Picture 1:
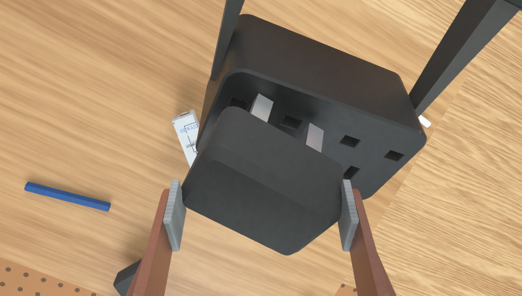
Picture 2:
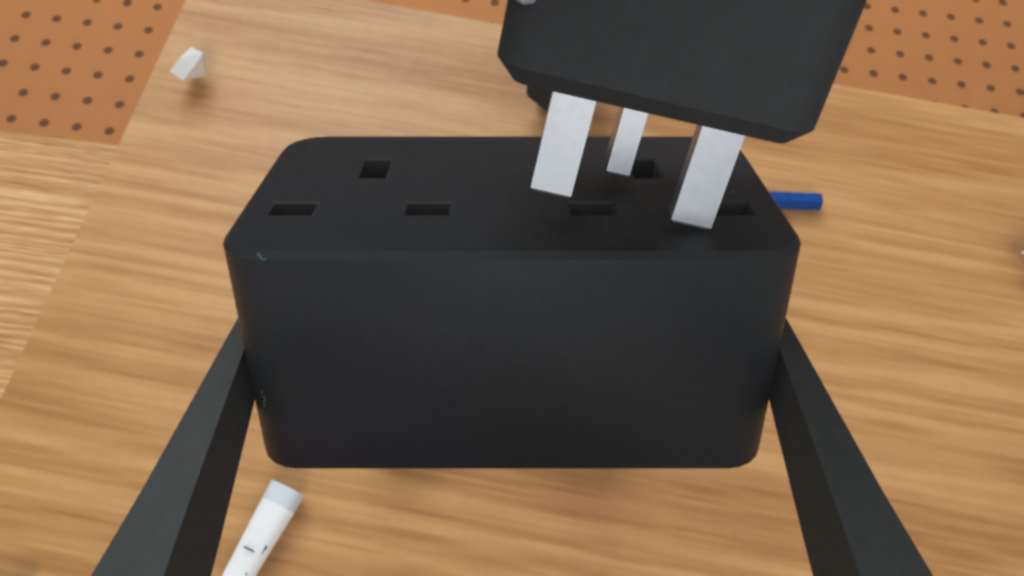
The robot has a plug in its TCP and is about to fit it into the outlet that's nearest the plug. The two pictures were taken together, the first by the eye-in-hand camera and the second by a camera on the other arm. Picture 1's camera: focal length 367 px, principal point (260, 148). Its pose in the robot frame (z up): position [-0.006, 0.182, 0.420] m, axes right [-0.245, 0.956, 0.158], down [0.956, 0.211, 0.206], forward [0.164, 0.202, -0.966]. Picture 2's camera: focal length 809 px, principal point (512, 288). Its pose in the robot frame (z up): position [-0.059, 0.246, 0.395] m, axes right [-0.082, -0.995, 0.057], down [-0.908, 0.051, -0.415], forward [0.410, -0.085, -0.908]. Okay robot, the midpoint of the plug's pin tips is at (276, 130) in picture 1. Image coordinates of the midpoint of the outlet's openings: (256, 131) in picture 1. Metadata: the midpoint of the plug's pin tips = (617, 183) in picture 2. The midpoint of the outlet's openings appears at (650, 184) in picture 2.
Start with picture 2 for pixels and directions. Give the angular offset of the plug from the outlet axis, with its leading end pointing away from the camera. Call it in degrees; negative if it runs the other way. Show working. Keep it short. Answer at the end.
If it were straight, the plug would be seen about 67° from end-on
It's seen about 70° from end-on
Its rear end leans 70 - 67 = 3° further from the camera, so its leading end points nearer to the camera
Final answer: -3
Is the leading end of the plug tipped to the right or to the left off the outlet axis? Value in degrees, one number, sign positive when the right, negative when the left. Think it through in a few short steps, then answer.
Leading end at (617, 183)
20 mm back along its center line: (652, 64)
If it were straight, that would be at (626, 62)
The difference has a component of 26.2 px to the right
At about 6.61 px/mm, that's 26.2 / 6.61 = 4.0 mm
Its rear end leans asin(4.0 / 20) = 12° that way, so its leading end points to the left
Final answer: -12
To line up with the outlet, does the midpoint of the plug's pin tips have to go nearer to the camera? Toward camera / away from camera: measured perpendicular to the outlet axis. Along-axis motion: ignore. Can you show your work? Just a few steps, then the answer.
Picture 2: leading end at (617, 183), outlet at (650, 184)
Picture 1: leading end at (276, 130), outlet at (256, 131)
Let g be the gap along the axis, d the offset away from picture 2's camera, and s the offset to the right in picture 2
s ≈ -5.5 mm
In picture 2 it looks -0.2 mm out along the axis: 0.92 g + 0.39 d + 0.01 s = -0.2
In picture 1 it looks 8.1 mm across the axis (right is positive): -0.5 d - 0.86 s = 8.1
Solving: g = 2.7 mm, d = -6.7 mm
Final answer: No
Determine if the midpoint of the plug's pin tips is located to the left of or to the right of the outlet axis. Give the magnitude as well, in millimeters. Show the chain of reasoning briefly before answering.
Leading end at (617, 183), outlet at (650, 184)
Gap along the axis ≈ 2.6 mm
Pushed straight in, it lands at (616, 197)
Its miss has a component of 32.8 px to the left
Scale that way ≈ 5.95 px/mm
Offset = 32.8 / 5.95 = 5.5 mm
Final answer: 5.5 mm left
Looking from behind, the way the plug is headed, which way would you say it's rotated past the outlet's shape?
Clockwise.
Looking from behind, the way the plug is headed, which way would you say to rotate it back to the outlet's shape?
Counterclockwise.
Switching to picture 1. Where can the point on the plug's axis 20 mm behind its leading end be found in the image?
(267, 166)
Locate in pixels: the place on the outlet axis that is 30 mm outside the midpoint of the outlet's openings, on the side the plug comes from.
(254, 190)
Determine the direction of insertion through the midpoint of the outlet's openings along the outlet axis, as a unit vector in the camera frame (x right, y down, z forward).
[0.01, -0.71, 0.70]
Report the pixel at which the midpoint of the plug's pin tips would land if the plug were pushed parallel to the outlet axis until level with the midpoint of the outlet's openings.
(276, 126)
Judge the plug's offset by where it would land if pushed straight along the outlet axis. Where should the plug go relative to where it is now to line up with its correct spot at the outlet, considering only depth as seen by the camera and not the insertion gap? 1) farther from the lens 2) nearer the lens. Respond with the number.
1
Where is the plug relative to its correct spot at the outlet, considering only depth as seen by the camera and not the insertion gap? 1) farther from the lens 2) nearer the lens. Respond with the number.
2
